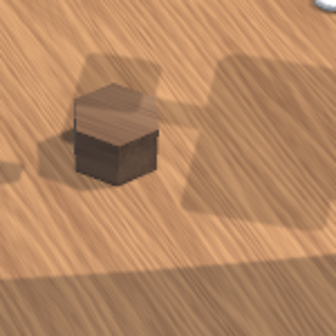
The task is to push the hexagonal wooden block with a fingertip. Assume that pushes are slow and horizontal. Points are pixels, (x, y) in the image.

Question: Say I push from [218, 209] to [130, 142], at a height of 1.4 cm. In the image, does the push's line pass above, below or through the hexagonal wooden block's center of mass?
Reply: Through it

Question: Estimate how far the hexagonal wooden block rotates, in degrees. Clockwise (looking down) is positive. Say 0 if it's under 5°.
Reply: 0
